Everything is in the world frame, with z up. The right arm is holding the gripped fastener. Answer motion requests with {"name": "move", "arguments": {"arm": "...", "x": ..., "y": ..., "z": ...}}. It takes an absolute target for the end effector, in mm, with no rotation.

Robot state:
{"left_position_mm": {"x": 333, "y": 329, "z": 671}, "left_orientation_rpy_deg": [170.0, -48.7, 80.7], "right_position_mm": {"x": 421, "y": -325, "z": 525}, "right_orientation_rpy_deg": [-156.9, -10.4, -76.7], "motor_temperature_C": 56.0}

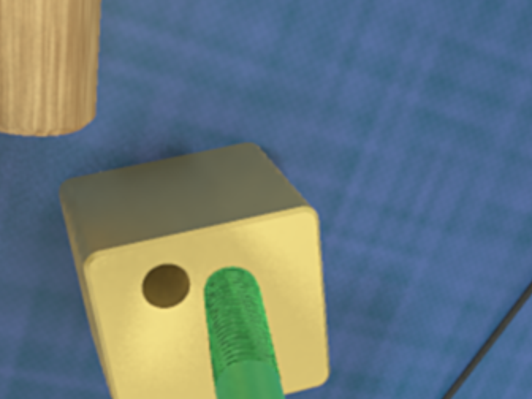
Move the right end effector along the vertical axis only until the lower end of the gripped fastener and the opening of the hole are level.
{"name": "move", "arguments": {"arm": "right", "x": 421, "y": -325, "z": 490}}
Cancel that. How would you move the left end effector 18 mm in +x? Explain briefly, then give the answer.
Now at {"x": 333, "y": 329, "z": 671}
Move by {"x": 18, "y": 0, "z": 0}
x: 333 + 18 = 351
y: 329 + 0 = 329
z: 671 + 0 = 671
=> {"name": "move", "arguments": {"arm": "left", "x": 351, "y": 329, "z": 671}}
